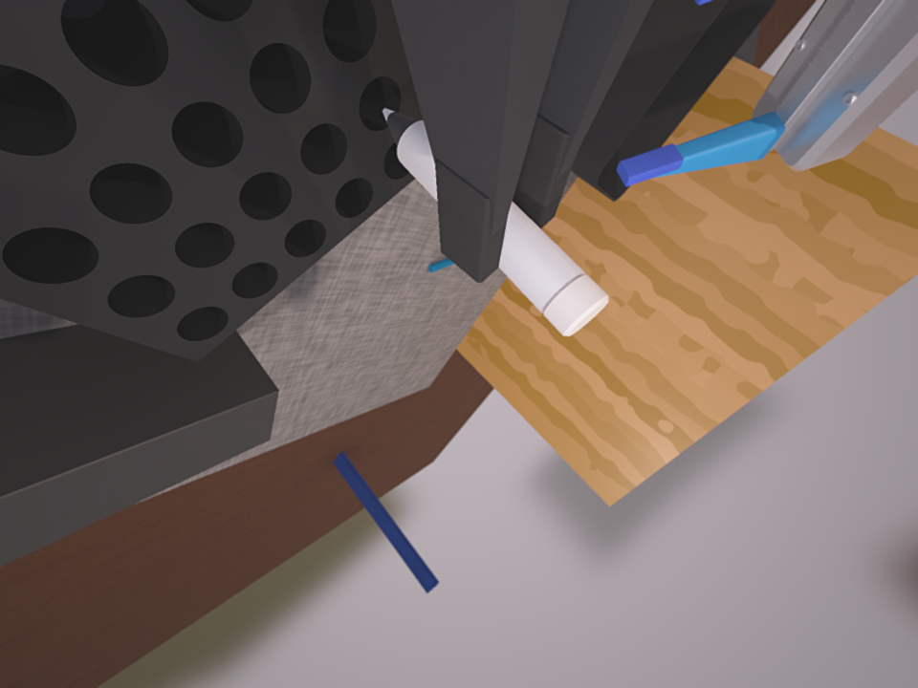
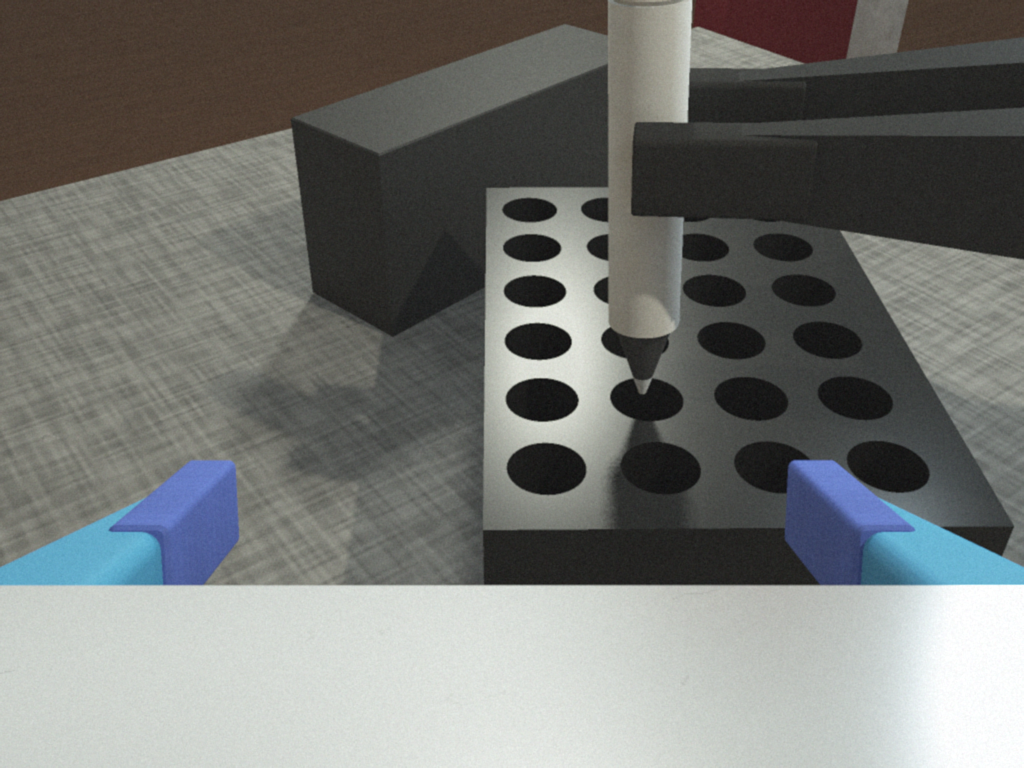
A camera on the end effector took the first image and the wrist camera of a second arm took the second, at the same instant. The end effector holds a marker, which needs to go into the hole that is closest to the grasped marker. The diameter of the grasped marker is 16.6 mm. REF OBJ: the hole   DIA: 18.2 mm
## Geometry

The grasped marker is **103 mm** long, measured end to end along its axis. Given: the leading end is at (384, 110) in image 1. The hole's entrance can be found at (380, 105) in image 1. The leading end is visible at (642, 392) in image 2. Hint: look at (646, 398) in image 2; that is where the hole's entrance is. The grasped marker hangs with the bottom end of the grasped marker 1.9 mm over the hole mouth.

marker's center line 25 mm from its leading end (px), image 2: (644, 301)
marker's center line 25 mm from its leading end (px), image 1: (426, 153)
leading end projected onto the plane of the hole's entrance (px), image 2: (641, 398)
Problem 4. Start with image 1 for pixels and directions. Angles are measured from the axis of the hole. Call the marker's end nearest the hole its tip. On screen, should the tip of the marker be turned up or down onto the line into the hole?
down
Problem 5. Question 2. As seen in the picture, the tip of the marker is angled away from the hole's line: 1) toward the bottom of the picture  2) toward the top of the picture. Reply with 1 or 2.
2
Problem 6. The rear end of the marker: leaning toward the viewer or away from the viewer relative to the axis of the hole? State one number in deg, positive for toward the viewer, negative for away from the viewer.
-1
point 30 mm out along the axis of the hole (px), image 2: (657, 294)
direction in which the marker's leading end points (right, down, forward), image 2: [0.05, 0.85, 0.53]
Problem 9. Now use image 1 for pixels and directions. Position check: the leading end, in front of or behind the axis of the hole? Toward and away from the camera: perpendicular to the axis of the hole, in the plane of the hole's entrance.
behind
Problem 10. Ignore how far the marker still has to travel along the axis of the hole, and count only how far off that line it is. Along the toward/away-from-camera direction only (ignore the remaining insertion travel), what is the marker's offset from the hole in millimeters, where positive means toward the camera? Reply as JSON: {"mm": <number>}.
{"mm": -1}
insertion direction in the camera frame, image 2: [-0.01, 0.81, 0.59]
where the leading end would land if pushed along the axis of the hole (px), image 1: (381, 108)
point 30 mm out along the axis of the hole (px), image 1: (434, 148)
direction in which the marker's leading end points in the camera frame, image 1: [-0.61, -0.74, 0.28]
